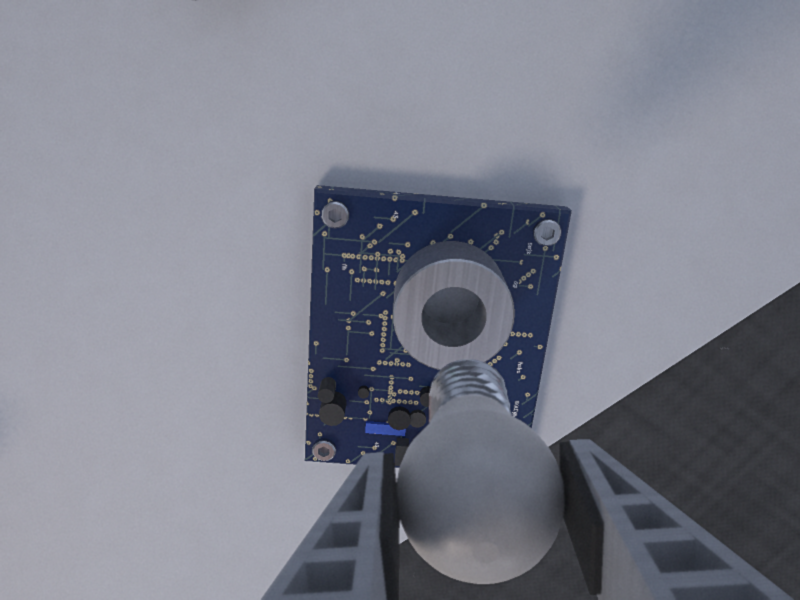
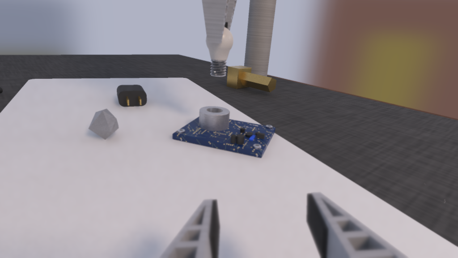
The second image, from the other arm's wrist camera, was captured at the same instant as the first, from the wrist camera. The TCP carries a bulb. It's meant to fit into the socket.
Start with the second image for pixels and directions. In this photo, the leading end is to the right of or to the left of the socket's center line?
right
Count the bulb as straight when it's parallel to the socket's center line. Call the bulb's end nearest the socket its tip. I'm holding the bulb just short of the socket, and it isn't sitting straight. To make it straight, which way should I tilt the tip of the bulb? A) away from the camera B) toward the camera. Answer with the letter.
B
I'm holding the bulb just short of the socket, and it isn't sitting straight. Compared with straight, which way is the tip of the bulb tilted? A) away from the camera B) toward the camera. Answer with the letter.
A
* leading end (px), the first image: x=467, y=391
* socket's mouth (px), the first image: x=453, y=317
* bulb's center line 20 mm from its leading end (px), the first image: x=474, y=455
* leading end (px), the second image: x=218, y=75
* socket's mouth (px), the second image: x=214, y=110
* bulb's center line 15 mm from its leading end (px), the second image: x=218, y=57
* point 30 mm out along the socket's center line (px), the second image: x=216, y=77
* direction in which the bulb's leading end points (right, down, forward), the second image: [-0.06, 0.92, 0.38]
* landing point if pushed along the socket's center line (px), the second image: x=215, y=110
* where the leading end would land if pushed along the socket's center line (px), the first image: x=454, y=321
